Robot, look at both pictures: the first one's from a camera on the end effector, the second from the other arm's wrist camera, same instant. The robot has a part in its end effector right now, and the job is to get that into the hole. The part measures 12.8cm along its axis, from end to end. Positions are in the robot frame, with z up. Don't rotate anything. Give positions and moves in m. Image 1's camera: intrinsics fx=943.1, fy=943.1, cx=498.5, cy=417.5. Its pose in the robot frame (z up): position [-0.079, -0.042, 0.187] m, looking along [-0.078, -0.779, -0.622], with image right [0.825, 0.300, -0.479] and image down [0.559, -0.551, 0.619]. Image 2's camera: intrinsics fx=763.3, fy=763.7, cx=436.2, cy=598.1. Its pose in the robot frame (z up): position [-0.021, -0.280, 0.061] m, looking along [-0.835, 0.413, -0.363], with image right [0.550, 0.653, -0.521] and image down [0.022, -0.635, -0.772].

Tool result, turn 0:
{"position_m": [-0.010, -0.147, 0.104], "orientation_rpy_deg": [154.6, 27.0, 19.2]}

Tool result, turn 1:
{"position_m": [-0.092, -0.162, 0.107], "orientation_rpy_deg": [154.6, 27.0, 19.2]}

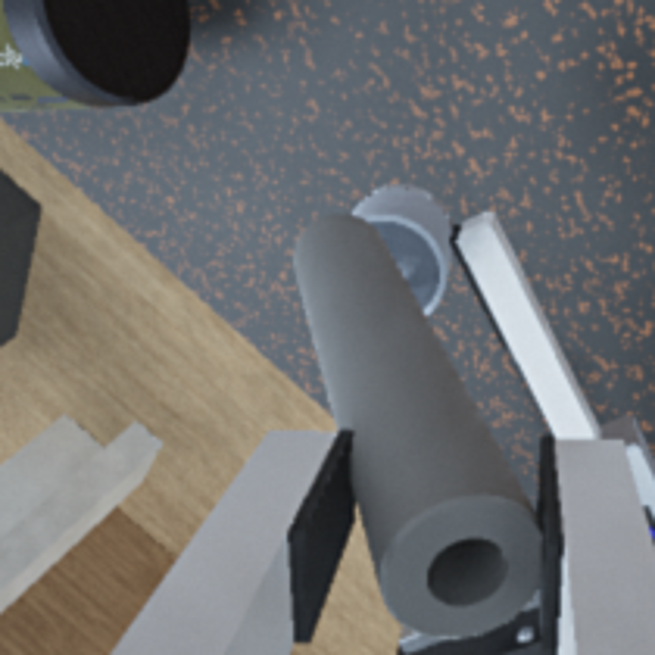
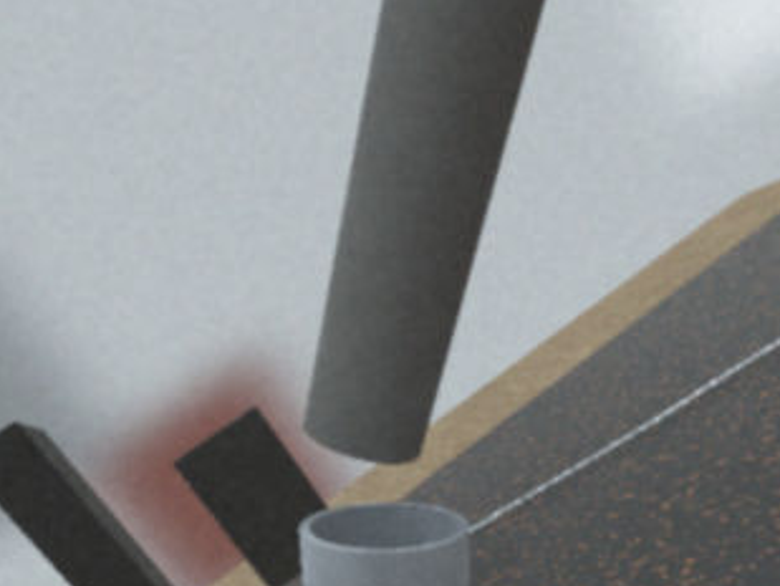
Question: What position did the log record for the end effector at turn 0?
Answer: [-0.010, -0.147, 0.104]
